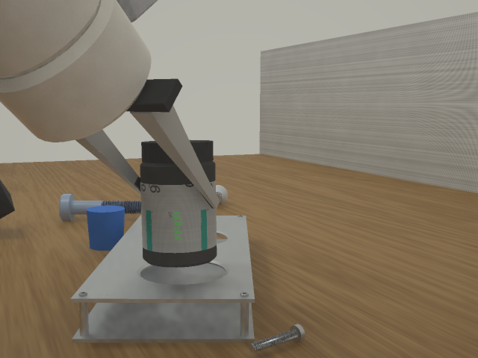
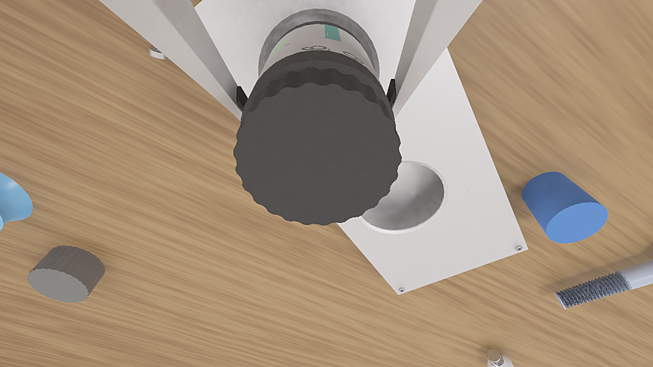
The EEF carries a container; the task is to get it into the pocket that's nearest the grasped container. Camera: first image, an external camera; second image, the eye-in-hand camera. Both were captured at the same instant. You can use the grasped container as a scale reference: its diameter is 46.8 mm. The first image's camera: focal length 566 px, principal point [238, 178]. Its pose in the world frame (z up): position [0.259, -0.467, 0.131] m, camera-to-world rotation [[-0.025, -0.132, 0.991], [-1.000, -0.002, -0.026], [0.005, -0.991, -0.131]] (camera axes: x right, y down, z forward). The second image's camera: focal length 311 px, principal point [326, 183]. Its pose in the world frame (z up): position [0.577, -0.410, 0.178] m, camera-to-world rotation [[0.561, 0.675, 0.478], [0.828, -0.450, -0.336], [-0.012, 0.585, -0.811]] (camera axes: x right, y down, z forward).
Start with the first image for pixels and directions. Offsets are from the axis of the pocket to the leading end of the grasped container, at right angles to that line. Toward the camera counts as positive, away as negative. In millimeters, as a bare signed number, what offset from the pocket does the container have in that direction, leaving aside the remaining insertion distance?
2
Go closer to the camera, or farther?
Farther.
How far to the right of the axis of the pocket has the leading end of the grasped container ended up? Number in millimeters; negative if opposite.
-2
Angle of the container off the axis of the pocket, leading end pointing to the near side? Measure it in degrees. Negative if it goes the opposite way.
1
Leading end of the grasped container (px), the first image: [180, 258]
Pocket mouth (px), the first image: [183, 270]
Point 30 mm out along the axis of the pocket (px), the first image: [183, 224]
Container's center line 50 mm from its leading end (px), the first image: [178, 180]
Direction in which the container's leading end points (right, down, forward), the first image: [0.01, 0.99, 0.11]
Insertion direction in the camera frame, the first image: [-0.01, 0.99, 0.13]
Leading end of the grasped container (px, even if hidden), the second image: [319, 76]
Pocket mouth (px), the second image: [318, 77]
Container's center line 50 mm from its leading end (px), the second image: [318, 124]
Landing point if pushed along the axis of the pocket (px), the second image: [319, 71]
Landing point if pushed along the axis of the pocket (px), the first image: [180, 271]
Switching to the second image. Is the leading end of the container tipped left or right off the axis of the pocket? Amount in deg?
Left, 2°
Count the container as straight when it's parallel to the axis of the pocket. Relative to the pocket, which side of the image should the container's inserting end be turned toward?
Right
